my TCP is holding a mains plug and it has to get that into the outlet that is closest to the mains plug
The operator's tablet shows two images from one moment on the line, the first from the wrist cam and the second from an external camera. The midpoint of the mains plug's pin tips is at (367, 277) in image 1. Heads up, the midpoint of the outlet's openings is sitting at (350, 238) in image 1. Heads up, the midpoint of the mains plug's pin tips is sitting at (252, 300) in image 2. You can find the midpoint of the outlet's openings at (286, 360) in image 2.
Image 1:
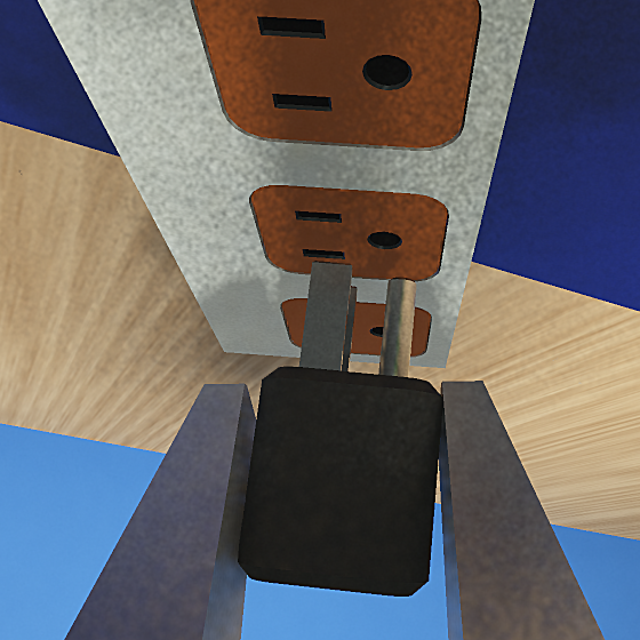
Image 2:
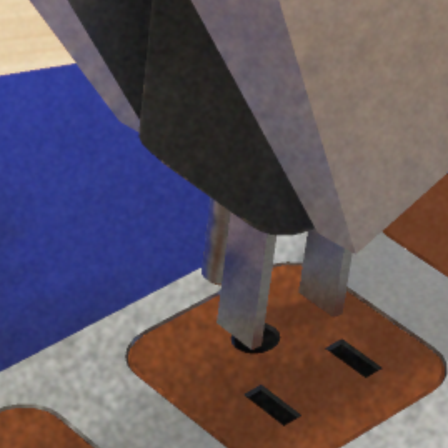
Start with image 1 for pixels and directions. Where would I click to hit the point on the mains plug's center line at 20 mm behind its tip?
(354, 397)
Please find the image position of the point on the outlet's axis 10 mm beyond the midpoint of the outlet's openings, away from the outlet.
(345, 290)
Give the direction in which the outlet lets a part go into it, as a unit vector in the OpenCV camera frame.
[0.08, -0.91, 0.41]
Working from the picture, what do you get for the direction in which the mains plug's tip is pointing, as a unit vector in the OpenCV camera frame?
[0.10, -0.97, 0.24]
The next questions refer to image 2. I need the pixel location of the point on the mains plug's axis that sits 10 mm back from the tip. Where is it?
(261, 229)
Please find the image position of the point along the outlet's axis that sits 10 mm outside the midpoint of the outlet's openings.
(283, 296)
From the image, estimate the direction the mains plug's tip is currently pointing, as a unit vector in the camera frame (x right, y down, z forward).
[-0.17, 0.85, 0.50]
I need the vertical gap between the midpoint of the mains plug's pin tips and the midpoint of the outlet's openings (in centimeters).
0.83
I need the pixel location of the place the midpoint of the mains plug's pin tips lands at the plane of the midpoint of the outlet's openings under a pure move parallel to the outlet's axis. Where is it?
(254, 353)
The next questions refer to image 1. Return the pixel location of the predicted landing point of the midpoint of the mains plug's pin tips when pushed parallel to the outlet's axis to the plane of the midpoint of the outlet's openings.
(371, 234)
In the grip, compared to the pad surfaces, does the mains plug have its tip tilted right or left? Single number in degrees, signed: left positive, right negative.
-6.3
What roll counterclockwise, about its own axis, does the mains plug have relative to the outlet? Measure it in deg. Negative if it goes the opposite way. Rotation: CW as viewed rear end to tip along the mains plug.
+0.9
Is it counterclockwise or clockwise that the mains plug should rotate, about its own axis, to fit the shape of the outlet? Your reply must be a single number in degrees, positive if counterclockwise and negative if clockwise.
-0.9
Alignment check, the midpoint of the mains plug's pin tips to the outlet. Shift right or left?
left
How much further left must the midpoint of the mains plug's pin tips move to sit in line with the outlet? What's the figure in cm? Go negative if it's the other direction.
+0.34
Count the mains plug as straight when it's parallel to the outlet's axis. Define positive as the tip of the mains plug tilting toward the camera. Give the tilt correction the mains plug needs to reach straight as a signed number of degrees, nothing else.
-10.4
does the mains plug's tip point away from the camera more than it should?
no
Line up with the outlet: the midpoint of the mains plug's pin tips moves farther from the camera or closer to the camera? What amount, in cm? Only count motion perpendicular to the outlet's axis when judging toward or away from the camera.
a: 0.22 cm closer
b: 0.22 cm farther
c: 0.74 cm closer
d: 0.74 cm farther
b
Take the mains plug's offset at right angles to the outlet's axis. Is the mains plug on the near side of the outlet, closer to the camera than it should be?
Yes
